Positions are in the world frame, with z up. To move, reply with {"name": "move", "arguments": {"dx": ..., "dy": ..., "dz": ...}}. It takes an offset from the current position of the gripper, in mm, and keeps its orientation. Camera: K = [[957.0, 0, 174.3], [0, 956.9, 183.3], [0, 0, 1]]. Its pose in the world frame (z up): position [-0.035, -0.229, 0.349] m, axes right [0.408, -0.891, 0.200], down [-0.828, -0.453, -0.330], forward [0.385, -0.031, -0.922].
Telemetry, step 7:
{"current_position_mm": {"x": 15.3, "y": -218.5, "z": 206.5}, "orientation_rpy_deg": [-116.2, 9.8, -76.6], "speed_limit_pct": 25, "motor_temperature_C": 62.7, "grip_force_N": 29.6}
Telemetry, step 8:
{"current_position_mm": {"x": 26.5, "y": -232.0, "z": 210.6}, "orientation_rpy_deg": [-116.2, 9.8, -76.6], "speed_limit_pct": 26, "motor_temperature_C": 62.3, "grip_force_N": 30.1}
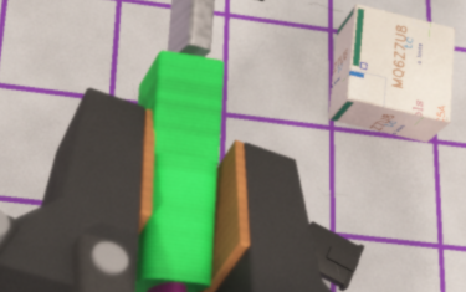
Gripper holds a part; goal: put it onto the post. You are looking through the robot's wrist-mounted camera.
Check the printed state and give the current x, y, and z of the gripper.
{"x": 26.5, "y": -232.0, "z": 210.6}
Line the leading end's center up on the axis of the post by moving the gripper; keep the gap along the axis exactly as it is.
{"name": "move", "arguments": {"dx": 0.3, "dy": -0.9, "dz": 0.7}}
